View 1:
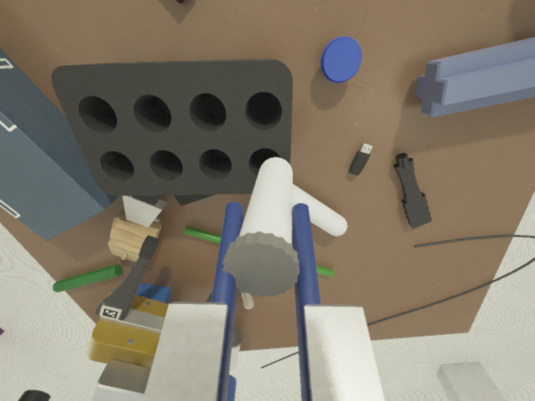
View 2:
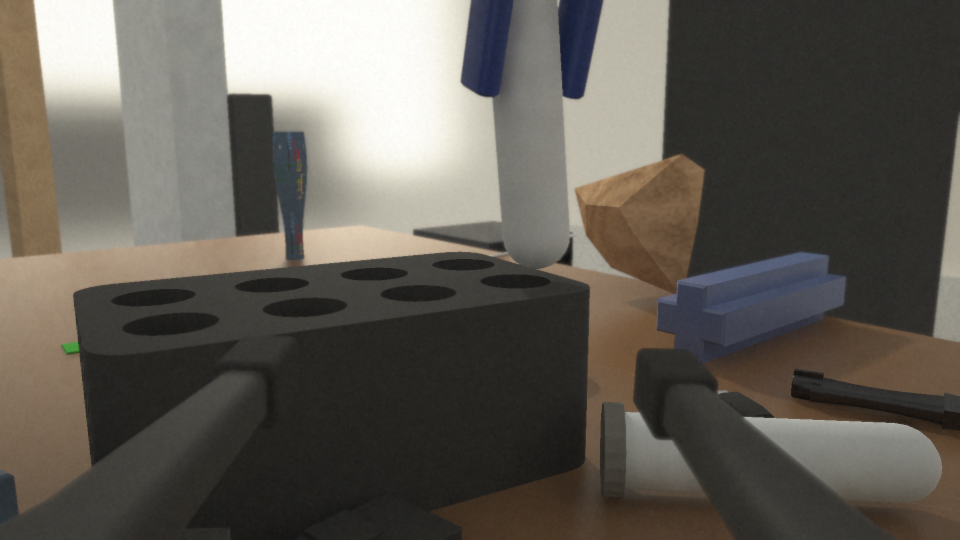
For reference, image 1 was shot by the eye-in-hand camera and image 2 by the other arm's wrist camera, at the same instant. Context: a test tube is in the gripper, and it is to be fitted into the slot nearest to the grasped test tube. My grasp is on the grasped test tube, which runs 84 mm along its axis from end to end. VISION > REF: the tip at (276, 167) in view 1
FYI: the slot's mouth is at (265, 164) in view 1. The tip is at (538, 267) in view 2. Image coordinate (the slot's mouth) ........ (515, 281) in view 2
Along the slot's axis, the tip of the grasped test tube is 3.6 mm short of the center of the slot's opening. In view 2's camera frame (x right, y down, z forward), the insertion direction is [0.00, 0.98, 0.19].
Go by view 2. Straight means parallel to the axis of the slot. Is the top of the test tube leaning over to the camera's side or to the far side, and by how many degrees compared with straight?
To the camera's side, 2.4 degrees.

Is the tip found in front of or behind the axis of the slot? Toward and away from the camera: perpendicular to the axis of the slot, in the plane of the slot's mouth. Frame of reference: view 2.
Behind

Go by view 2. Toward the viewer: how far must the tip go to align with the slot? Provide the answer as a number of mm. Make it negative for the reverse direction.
+3.1

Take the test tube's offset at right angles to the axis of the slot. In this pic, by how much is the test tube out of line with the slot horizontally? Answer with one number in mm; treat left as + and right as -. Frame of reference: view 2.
-6.8 mm

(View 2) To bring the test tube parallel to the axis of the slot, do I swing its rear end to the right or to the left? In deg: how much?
Right, 4.4°
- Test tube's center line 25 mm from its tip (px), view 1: (273, 186)
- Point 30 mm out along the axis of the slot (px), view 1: (264, 186)
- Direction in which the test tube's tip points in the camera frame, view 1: [0.10, -0.52, 0.85]
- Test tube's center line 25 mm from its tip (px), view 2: (532, 183)
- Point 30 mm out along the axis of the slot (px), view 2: (516, 178)
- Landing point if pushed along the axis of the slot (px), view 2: (538, 279)
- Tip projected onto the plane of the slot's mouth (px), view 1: (276, 165)
